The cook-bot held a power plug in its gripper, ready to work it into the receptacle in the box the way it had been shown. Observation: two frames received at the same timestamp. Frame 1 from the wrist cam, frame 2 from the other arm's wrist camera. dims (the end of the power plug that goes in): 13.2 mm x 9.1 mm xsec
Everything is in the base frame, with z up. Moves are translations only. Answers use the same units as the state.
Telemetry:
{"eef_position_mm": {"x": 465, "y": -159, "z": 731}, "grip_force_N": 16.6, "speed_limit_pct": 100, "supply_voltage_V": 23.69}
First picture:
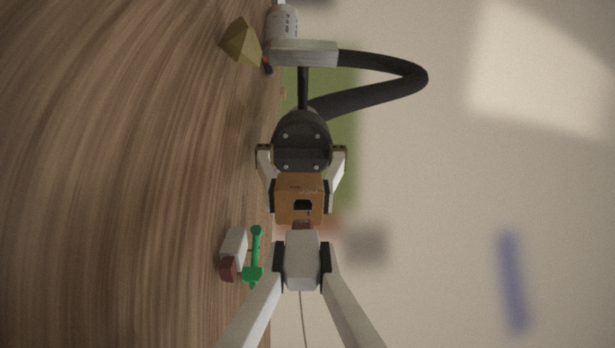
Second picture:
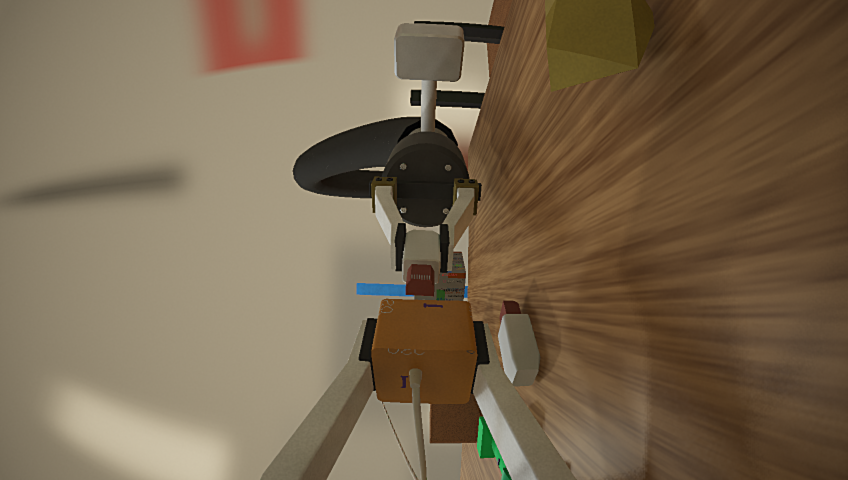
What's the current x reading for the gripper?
465
